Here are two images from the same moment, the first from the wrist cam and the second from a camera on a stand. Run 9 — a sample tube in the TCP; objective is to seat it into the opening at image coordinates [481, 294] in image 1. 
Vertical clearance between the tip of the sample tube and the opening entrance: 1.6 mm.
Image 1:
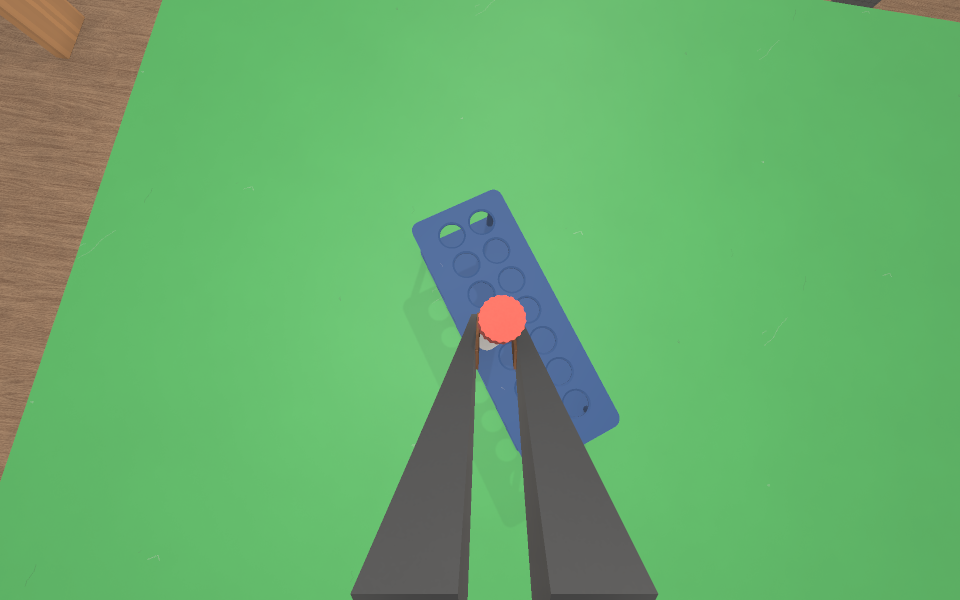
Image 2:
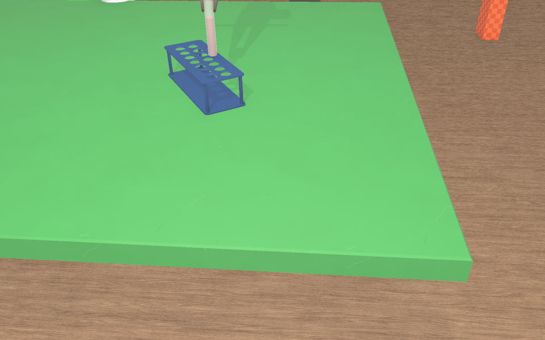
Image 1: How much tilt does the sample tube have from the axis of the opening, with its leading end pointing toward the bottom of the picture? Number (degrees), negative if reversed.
0

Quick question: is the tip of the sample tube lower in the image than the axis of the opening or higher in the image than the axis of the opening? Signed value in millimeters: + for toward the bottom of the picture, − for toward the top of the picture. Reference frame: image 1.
27

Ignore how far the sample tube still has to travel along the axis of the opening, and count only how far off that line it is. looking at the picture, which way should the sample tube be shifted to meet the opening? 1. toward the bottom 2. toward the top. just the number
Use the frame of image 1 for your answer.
2
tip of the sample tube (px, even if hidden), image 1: (486, 339)
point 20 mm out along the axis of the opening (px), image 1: (482, 287)
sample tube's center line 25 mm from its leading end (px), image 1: (489, 336)
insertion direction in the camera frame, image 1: [-0.06, 0.18, 0.98]
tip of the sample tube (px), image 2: (212, 55)
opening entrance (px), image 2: (213, 63)
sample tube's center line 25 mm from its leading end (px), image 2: (211, 38)
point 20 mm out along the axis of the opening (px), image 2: (212, 49)
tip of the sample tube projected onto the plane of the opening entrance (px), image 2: (213, 56)
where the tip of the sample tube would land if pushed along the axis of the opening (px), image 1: (486, 339)
